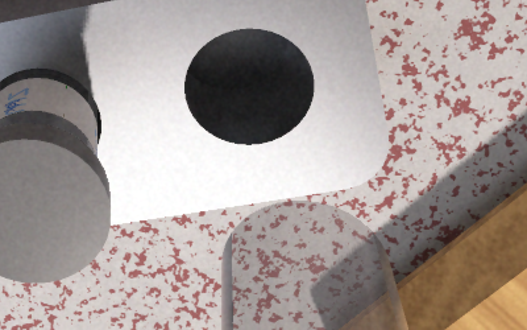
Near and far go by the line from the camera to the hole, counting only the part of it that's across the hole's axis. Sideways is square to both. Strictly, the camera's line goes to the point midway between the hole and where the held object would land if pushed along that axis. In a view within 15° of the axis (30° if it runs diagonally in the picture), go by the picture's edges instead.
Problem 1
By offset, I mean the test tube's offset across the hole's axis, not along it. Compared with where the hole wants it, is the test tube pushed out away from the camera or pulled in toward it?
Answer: Pushed out
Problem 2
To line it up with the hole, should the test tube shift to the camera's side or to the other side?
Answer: the camera's side
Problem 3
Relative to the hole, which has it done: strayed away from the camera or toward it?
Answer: away
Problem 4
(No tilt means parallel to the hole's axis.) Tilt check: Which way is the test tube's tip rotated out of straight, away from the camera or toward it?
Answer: The tip is rotated 3° away from the camera.
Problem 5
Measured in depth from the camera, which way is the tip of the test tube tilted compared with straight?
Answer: Away from the camera
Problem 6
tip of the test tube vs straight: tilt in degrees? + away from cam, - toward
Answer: +3°
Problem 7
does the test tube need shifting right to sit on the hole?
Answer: yes
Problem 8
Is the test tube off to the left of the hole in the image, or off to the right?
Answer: It's off to the left.
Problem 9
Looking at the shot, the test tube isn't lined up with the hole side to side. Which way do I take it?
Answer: Right
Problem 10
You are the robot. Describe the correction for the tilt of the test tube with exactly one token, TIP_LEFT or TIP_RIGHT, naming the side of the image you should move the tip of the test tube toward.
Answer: TIP_LEFT
